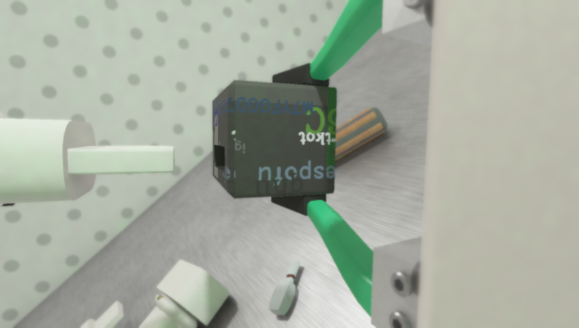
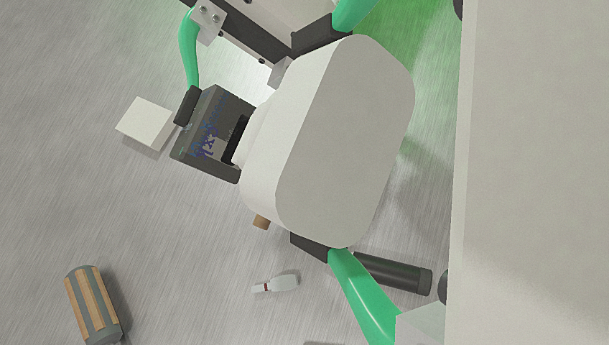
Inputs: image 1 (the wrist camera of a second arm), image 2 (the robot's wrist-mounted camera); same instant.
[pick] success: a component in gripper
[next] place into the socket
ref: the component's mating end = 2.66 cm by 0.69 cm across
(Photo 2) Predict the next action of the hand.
It's lined up and straight, so push it straight in.
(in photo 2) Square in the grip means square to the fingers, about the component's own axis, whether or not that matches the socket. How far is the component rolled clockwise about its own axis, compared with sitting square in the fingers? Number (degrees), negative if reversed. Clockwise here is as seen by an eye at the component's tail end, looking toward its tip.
25.6
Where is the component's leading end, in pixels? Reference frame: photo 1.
(173, 157)
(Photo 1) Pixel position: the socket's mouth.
(218, 157)
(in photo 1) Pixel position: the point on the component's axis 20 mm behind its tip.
(103, 158)
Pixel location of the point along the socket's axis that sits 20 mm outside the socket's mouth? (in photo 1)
(155, 158)
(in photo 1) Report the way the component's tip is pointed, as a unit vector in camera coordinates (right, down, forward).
[0.94, -0.01, 0.33]
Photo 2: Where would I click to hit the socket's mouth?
(237, 140)
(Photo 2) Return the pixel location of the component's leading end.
(247, 140)
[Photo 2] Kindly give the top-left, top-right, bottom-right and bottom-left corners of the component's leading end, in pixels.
(251, 114), (262, 120), (242, 166), (230, 160)
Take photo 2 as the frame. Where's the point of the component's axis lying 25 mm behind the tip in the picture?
(267, 140)
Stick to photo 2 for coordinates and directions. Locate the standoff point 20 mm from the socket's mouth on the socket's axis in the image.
(251, 140)
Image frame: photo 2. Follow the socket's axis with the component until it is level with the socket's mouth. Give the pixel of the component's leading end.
(237, 140)
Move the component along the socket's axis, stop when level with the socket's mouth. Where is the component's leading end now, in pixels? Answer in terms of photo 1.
(219, 157)
